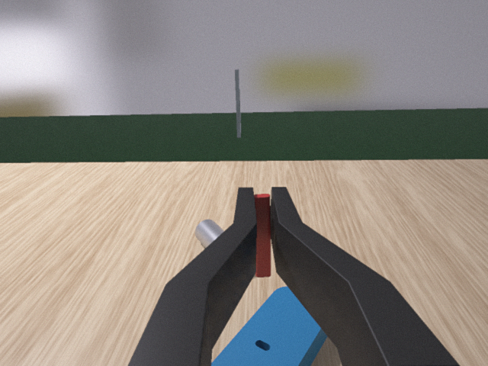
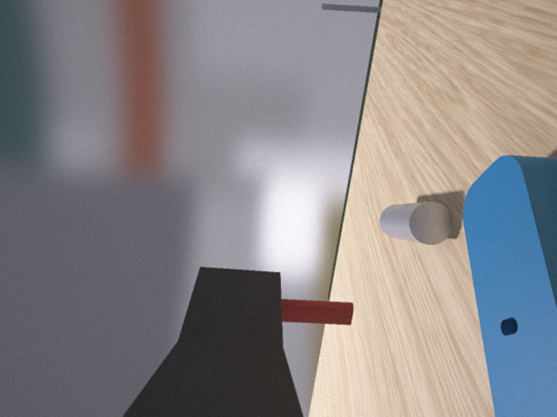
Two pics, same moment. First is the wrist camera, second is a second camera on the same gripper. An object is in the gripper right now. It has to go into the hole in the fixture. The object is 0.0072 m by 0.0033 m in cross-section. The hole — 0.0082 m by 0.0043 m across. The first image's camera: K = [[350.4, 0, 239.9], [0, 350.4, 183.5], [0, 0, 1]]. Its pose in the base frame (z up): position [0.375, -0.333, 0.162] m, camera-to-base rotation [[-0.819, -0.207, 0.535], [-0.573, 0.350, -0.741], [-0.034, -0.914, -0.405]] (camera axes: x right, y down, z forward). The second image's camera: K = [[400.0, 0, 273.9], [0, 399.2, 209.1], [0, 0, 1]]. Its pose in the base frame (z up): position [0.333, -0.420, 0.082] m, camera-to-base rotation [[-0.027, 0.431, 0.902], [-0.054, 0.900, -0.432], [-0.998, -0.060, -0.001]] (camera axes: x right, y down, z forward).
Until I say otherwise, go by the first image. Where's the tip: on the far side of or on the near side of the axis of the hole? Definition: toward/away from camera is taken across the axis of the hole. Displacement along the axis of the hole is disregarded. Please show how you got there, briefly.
The first image: tip at (263, 275), hole at (262, 345)
The second image: tip at (351, 313), hole at (508, 326)
Let g be the gap along the axis, d the offset away from the first image's camera, and s the offset to the right in the first image
s ≈ 0.6 mm
In the first image it looks 28.8 mm out along the axis: 0.66 g + 0.75 d = 28.8
In the second image it looks -0.9 mm across the axis (down is positive): -0.73 d - 0.68 s = -0.9
Solving: g = 42.9 mm, d = 0.7 mm
Answer: Far side
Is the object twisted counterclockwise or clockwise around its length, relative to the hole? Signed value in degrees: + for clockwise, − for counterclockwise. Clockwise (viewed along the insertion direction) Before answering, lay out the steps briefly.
Across its tip, its midline runs from (255, 275) to (271, 274)
Matched to the hole, that would run from (256, 272) to (270, 277)
So it's rolled about 36° counterclockwise
Answer: -36
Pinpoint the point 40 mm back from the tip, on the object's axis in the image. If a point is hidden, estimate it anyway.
(261, 195)
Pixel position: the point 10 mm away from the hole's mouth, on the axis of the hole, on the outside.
(262, 330)
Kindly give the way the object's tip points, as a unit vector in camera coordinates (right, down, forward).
[0.04, 0.91, 0.41]
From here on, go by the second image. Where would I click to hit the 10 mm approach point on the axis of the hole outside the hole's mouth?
(472, 324)
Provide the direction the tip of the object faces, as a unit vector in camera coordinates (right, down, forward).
[1.00, 0.05, 0.00]
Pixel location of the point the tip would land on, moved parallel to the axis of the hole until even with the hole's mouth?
(508, 323)
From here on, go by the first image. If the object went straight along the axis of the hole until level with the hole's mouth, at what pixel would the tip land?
(263, 344)
